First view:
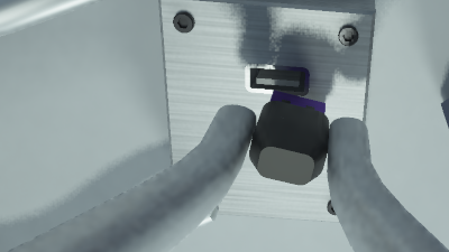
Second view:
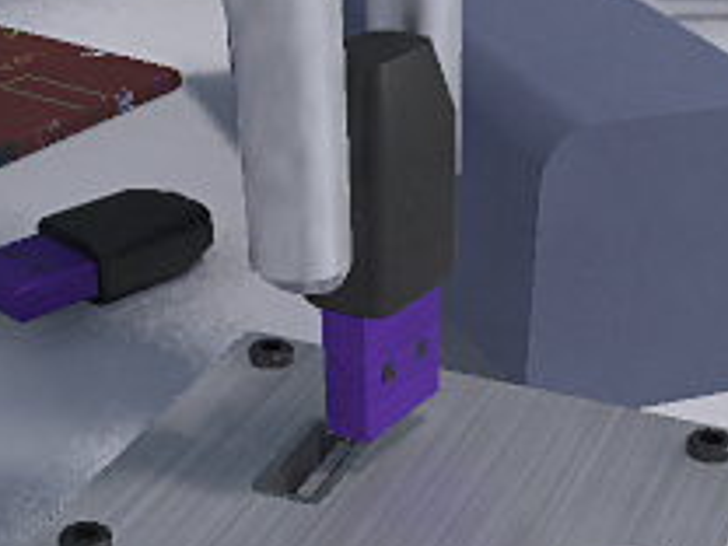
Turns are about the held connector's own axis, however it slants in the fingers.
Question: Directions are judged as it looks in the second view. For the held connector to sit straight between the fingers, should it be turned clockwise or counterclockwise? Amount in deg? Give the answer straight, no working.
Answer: Counterclockwise, 8.2°
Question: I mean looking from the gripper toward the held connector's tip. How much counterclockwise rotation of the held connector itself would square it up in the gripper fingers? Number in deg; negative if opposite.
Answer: 8.2
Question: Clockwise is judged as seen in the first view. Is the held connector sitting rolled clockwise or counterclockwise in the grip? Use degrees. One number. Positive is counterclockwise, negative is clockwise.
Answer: -8.2
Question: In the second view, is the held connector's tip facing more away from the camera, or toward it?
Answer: Away
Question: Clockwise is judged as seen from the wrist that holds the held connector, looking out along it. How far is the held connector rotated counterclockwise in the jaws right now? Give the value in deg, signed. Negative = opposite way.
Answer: -8.2
